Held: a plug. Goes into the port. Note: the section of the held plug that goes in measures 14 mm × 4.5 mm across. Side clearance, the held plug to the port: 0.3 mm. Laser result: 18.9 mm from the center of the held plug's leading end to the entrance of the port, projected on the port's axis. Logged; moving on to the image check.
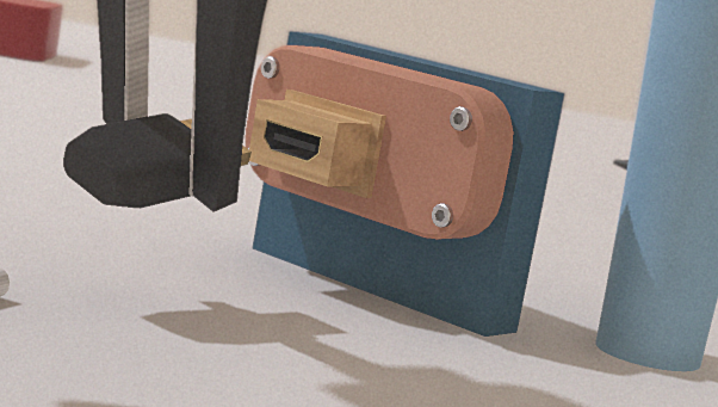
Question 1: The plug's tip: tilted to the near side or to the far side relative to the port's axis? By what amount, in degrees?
near side, 1°

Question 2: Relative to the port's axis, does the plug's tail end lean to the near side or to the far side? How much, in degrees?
far side, 1°

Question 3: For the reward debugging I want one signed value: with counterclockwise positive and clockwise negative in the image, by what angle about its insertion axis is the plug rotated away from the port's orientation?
-15°

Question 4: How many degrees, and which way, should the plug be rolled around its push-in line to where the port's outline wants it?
15° counterclockwise.

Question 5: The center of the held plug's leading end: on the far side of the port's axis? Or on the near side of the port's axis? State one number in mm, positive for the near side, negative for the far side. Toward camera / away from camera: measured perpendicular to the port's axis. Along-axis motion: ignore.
1

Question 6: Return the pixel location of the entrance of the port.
(291, 142)

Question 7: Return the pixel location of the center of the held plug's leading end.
(225, 144)

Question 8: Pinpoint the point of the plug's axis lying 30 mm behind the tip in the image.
(99, 170)

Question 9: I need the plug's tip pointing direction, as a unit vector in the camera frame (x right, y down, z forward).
[0.68, -0.19, 0.70]

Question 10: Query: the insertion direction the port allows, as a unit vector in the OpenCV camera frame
[0.67, -0.03, 0.74]

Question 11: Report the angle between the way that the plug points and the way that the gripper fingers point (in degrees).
77°

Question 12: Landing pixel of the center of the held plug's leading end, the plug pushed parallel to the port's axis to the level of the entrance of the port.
(294, 145)

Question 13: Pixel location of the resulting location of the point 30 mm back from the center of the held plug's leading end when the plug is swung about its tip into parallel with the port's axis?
(101, 142)
